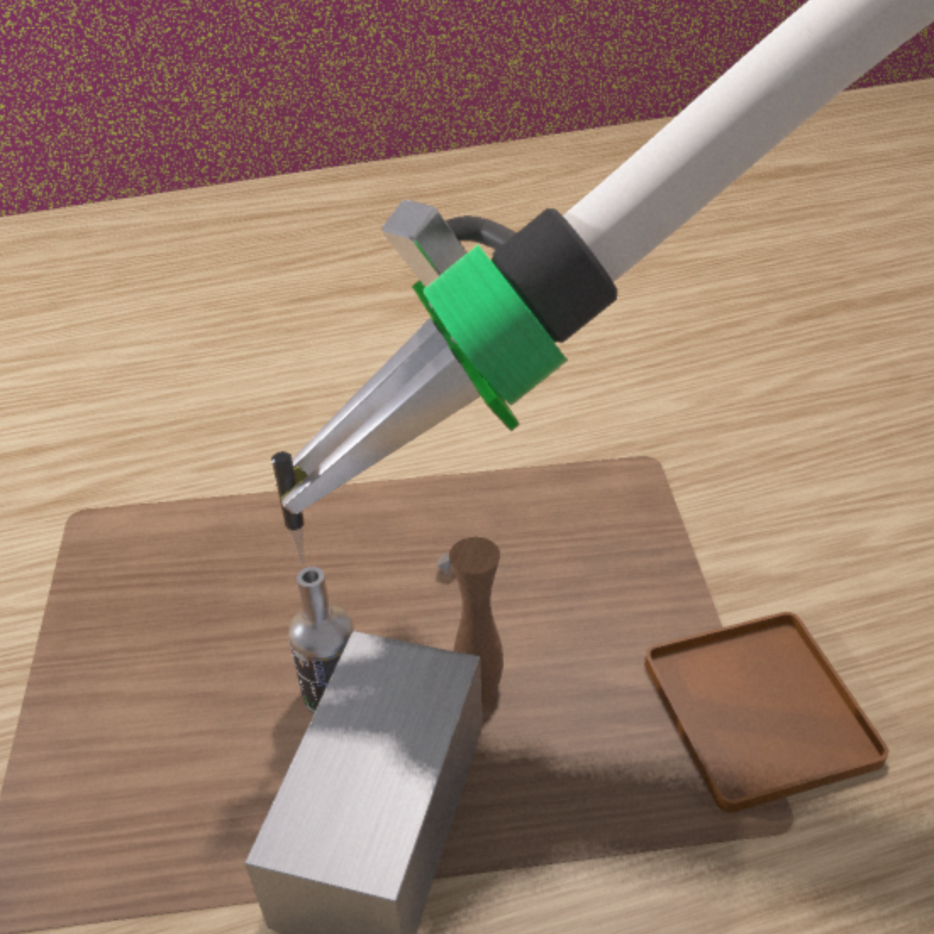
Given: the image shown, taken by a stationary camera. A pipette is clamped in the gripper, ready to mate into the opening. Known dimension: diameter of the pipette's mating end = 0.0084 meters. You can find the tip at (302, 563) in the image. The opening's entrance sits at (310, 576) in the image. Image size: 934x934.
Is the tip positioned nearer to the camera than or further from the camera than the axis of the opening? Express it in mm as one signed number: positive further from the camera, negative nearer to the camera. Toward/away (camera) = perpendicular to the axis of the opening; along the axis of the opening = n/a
-2

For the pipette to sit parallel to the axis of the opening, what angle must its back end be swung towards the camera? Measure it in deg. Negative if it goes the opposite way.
1

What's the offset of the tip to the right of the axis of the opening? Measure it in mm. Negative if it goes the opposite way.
-3

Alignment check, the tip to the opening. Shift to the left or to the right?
Right
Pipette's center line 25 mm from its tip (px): (296, 532)
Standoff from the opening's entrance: 13 mm
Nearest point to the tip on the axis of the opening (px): (307, 560)
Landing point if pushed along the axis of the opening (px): (306, 579)
